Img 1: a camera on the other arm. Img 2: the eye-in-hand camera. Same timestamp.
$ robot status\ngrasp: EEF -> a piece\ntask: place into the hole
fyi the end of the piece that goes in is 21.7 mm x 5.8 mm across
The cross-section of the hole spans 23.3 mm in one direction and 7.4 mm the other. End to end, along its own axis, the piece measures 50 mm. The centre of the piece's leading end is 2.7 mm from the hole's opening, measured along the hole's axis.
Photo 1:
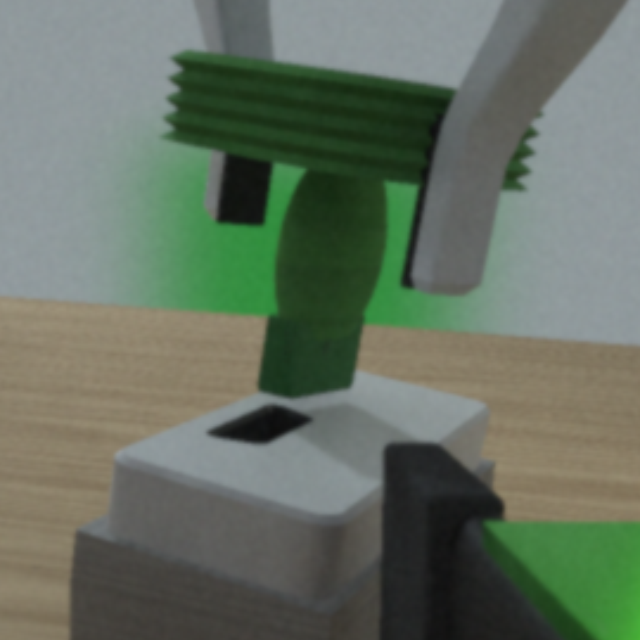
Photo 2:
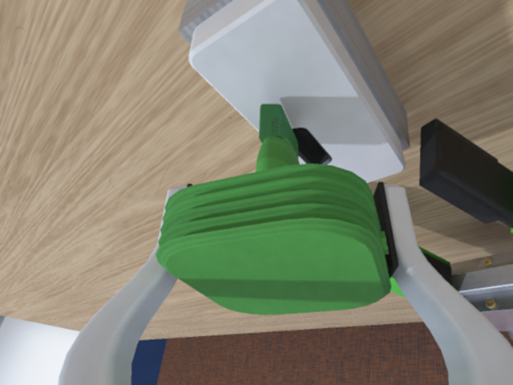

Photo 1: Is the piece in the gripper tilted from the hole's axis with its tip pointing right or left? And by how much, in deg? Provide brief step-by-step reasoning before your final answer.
Tip at (309, 389)
30 mm back along its center line: (339, 207)
If it were straight, that would be at (339, 207)
The difference has a component of 0.0 px right
At about 6.33 px/mm, that's 0.0 / 6.33 = 0.0 mm
Its tail end leans asin(0.0 / 30) = 0° that way
=> 0°
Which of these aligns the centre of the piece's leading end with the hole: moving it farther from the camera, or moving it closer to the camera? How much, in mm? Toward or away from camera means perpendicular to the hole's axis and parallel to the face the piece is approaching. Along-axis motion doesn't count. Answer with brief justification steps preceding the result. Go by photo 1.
Photo 1: tip at (309, 389), hole at (264, 424)
Photo 2: tip at (281, 125), hole at (308, 149)
Let g be the gap along the axis, d the offset away from photo 1's camera, and s the offset to the right in photo 1
s ≈ 6.1 mm
In photo 1 it looks 6.9 mm out along the axis: 0.96 g + 0.28 d = 6.9
In photo 2 it looks -7.8 mm across the axis (right is positive): -0.75 d + 0.66 s = -7.8
Solving: g = 2.6 mm, d = 15.8 mm
=> 15.8 mm closer
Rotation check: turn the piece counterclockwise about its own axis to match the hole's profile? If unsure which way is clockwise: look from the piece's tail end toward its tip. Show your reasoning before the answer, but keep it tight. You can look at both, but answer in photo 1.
Across its tip, its midline runs from (296, 384) to (322, 393)
Matched to the hole, that would run from (294, 385) to (324, 393)
So it's rolled about 14° clockwise
=> Yes
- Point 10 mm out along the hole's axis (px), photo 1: (274, 361)
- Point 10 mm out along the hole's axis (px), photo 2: (309, 172)
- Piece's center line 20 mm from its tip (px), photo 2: (281, 179)
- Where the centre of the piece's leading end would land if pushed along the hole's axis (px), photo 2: (281, 119)
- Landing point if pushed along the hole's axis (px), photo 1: (306, 404)
